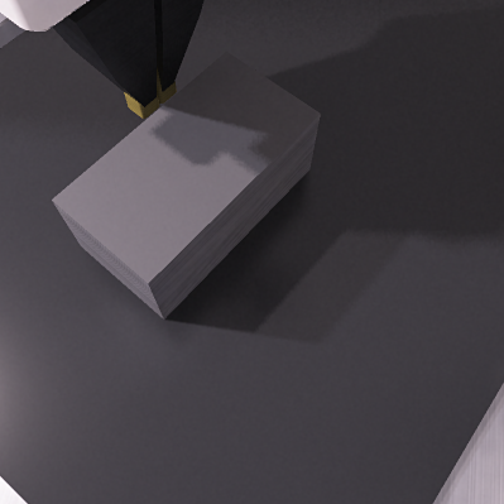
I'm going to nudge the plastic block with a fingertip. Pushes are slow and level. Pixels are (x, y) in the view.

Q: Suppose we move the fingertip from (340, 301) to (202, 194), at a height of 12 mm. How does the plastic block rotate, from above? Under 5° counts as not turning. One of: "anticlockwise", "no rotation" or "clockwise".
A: no rotation
